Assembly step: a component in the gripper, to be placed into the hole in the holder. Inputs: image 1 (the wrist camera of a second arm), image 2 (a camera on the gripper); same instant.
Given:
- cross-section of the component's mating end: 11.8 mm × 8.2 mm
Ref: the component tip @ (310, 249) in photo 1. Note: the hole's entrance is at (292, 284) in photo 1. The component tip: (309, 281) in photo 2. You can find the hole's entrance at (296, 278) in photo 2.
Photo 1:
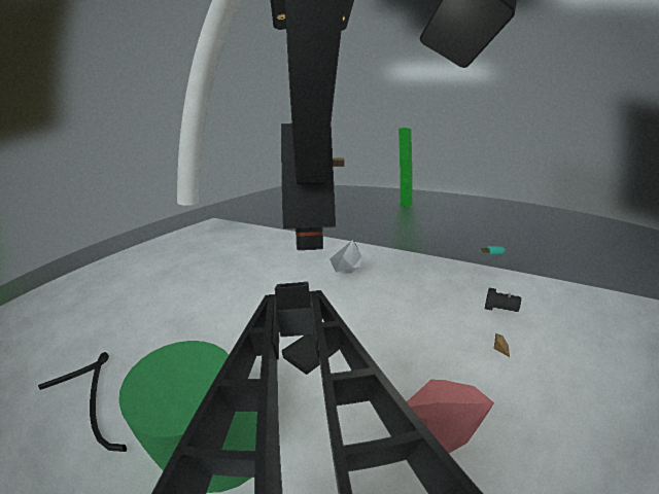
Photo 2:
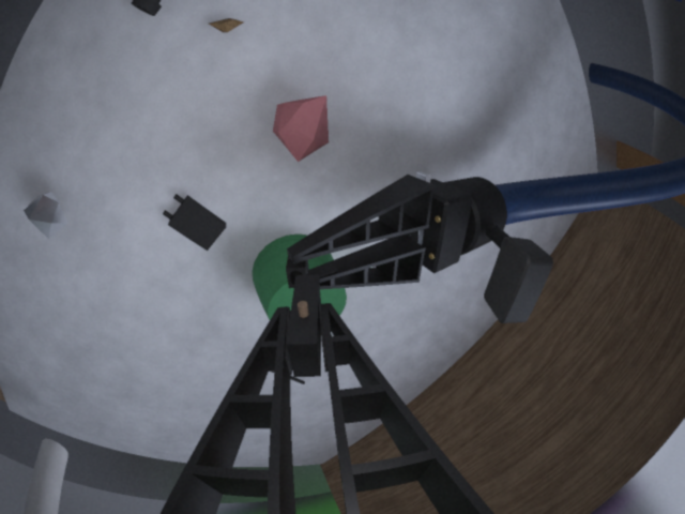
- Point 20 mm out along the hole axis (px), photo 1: (288, 243)
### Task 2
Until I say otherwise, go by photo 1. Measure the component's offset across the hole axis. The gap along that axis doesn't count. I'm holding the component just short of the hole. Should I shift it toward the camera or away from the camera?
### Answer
I should shift it away from the camera.
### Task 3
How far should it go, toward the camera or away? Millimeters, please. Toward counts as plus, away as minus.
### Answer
-10.0 mm
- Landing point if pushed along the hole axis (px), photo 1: (313, 287)
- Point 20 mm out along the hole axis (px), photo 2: (294, 299)
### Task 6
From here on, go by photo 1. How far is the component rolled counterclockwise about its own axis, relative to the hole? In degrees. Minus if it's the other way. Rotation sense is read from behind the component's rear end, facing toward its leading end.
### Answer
0
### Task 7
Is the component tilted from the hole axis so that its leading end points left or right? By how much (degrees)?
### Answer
2° left
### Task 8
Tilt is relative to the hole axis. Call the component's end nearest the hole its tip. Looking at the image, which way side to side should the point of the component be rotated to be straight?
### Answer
Right
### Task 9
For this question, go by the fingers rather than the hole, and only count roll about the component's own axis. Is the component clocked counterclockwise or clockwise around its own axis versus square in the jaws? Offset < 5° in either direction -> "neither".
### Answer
neither
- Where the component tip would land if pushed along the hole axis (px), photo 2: (310, 264)
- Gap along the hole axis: 16.6 mm
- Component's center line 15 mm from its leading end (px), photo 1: (308, 215)
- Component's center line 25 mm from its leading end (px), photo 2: (307, 311)
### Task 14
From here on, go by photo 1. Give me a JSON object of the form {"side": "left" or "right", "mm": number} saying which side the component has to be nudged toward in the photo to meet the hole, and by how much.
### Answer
{"side": "left", "mm": 9.6}
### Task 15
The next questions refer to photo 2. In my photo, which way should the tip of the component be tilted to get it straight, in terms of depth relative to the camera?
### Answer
Toward the camera
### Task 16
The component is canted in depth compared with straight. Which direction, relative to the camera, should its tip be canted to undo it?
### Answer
Toward the camera
